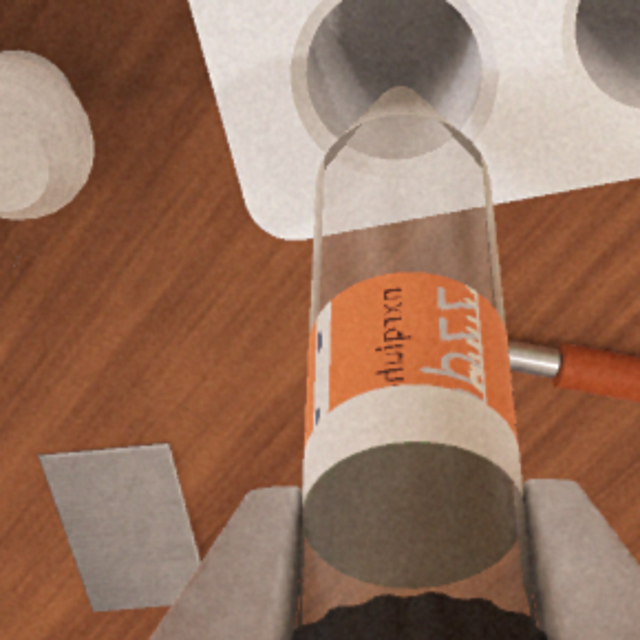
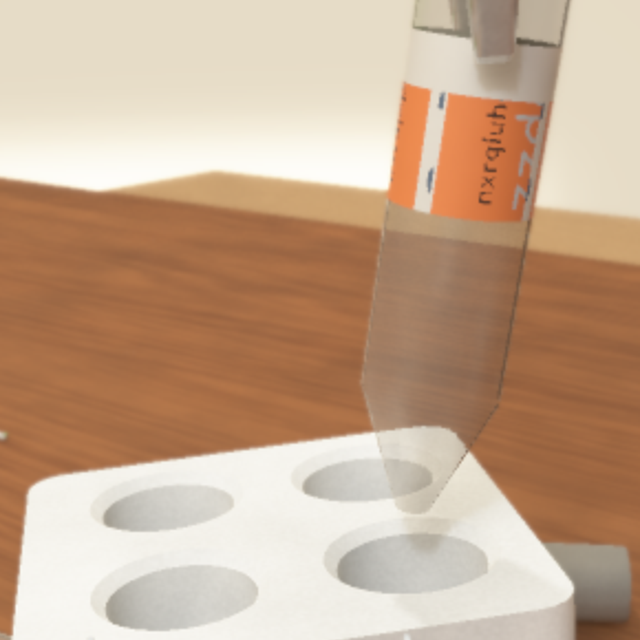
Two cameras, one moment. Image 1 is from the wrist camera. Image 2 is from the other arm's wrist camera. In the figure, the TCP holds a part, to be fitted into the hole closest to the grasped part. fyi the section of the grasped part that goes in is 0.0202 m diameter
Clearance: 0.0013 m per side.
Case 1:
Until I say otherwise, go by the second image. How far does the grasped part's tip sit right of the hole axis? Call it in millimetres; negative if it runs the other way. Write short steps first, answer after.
Tip at (411, 507), hole at (411, 553)
Gap along the axis ≈ 7.2 mm
Pushed straight in, it lands at (414, 551)
Its miss has a component of 3.8 px right
Scale that way ≈ 6.7 px/mm
Offset = 3.8 / 6.7 = 0.6 mm
Answer: 0.6

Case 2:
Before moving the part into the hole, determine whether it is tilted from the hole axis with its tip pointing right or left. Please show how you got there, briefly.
Tip at (411, 507)
50 mm back along its center line: (465, 172)
If it were straight, that would be at (388, 171)
The difference has a component of 76.6 px right
At about 7.35 px/mm, that's 76.6 / 7.35 = 10.4 mm
Its rear end leans asin(10.4 / 50) = 12° that way, so its tip points left
Answer: left

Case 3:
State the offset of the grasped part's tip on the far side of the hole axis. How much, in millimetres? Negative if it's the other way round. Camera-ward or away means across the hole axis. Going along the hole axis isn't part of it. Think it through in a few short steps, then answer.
The second image: tip at (411, 507), hole at (411, 553)
The first image: tip at (400, 104), hole at (394, 80)
Let g be the gap along the axis, d the offset away from the second image's camera, and s the offset to the right in the second image
s ≈ 0.6 mm
In the second image it looks 6.8 mm out along the axis: 0.9 g + 0.43 d = 6.8
In the first image it looks 0.7 mm across the axis (right is positive): 1.0 d - 0.02 s = 0.7
Solving: g = 7.2 mm, d = 0.7 mm
Answer: 0.7
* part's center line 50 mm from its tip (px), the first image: (409, 382)
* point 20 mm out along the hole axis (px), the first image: (395, 139)
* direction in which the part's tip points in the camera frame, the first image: [-0.02, -0.76, 0.65]
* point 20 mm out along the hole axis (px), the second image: (402, 428)
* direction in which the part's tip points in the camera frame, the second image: [-0.12, 0.94, 0.32]
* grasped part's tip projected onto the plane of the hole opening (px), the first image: (399, 84)

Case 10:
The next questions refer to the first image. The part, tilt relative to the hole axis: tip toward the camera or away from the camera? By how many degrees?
toward, 12 deg

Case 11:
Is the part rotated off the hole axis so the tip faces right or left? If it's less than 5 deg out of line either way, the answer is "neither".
neither

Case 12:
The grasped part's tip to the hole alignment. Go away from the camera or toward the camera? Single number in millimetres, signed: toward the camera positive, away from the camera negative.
0.6

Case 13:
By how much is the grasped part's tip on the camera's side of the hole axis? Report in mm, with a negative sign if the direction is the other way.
-0.6
